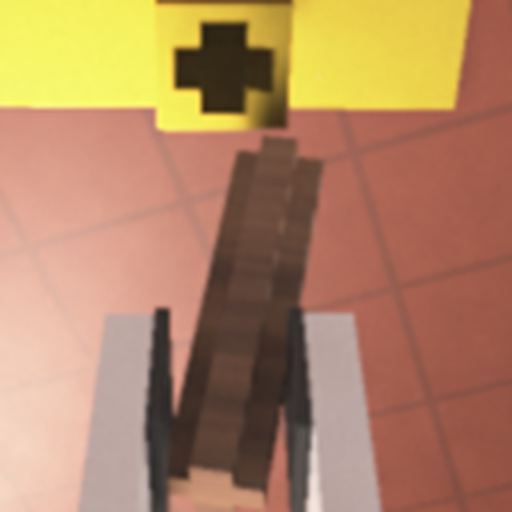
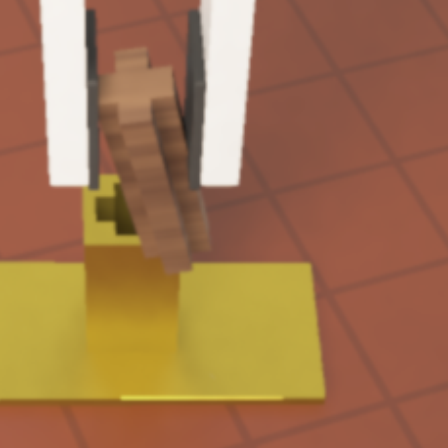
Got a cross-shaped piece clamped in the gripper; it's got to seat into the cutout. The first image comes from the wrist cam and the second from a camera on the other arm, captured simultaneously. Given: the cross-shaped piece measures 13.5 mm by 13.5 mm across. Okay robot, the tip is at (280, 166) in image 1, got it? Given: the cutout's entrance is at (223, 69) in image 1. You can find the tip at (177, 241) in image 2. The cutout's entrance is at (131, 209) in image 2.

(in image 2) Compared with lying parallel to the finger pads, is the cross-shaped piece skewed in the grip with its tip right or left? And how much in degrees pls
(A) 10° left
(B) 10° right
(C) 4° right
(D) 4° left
B

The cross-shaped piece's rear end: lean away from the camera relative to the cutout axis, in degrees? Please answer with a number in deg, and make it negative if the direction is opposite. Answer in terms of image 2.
-19

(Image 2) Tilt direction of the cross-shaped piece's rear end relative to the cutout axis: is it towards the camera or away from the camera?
towards

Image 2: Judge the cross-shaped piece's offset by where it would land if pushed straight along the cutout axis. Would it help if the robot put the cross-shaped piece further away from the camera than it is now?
Yes

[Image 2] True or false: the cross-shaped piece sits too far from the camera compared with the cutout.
False

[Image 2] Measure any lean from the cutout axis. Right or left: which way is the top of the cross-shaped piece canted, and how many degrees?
Left, 9 degrees

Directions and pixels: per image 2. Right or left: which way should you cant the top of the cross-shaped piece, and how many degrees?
Right, 9 degrees
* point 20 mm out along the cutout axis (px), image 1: (222, 134)
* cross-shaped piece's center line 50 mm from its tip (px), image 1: (221, 449)
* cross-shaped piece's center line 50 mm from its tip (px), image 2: (138, 106)
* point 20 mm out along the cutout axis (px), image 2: (132, 132)
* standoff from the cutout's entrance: 0.005 m
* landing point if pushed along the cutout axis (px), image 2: (176, 258)
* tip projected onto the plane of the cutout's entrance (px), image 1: (279, 151)
